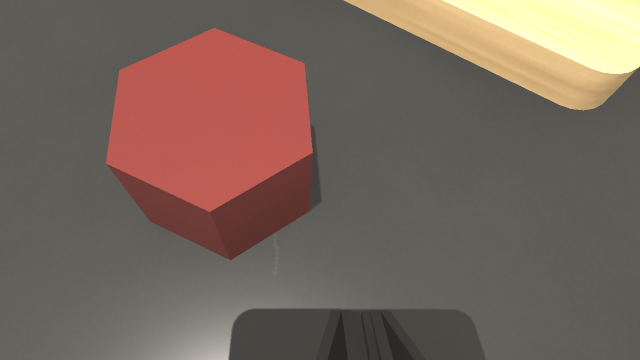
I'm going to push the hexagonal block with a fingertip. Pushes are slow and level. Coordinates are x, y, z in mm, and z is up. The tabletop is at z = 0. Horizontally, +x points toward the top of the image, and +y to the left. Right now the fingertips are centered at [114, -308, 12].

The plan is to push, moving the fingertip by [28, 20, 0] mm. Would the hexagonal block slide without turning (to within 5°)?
Yes.

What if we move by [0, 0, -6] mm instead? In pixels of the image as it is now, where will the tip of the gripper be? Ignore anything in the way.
[354, 344]
